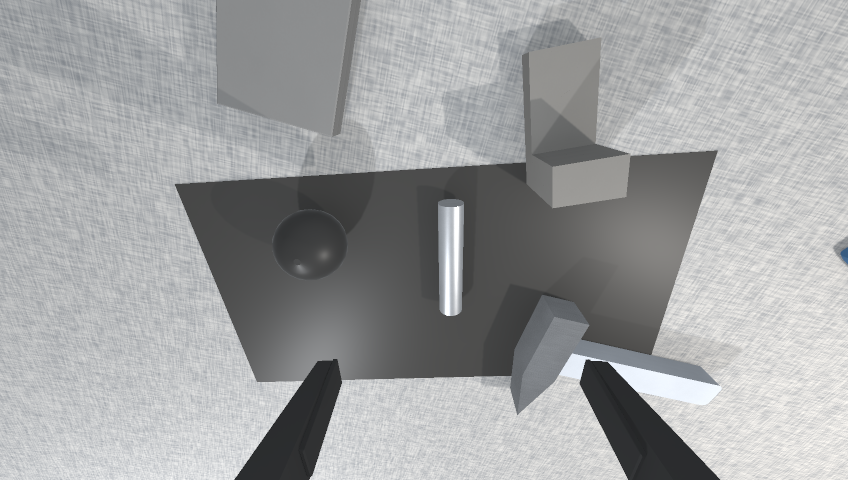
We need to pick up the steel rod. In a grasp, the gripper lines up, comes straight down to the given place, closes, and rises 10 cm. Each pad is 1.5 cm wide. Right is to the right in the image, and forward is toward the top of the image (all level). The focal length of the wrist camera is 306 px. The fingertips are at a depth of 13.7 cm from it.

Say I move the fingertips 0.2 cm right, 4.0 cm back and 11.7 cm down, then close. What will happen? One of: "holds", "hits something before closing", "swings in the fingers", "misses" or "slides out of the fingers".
holds

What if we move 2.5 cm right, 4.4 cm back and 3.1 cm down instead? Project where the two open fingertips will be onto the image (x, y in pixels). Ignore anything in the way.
[404, 383] and [586, 384]

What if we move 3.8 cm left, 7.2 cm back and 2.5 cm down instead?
[304, 420] and [476, 421]
